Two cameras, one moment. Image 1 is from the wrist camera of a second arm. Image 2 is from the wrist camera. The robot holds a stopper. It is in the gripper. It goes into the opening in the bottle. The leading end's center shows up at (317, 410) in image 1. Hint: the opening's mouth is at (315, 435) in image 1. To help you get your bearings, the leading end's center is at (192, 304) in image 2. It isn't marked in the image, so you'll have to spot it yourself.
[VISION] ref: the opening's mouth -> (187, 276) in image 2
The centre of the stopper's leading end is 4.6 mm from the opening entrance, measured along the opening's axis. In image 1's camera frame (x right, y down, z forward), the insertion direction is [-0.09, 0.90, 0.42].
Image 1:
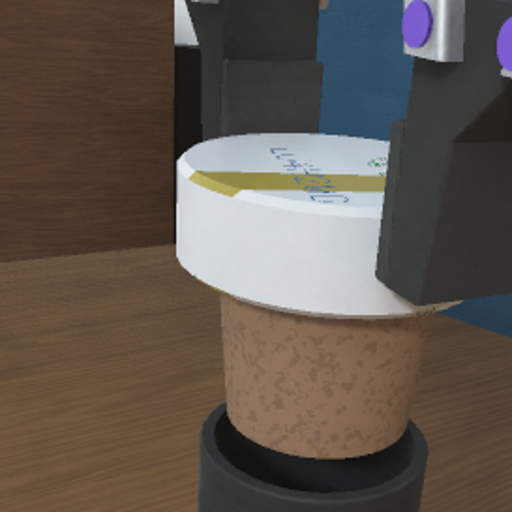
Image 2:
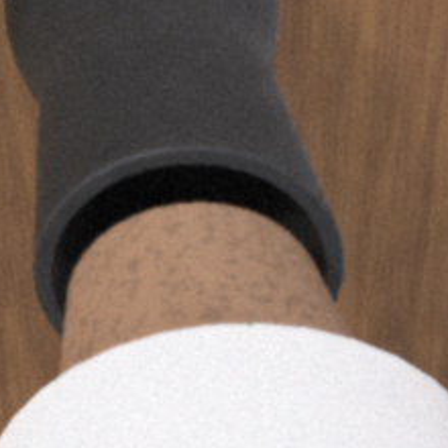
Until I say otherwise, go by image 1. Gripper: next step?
It's lined up and straight, so slide it straight in.

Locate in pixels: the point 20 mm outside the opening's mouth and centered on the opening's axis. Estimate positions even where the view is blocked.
(325, 322)

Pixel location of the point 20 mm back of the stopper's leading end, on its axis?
(328, 294)

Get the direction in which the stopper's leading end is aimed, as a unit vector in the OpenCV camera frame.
[-0.08, 0.90, 0.42]

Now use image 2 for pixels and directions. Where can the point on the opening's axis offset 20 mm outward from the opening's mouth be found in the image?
(212, 415)

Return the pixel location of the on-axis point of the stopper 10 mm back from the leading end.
(205, 373)

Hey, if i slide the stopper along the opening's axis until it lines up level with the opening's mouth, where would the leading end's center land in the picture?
(187, 277)

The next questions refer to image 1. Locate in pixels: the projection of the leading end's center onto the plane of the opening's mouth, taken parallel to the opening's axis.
(315, 435)
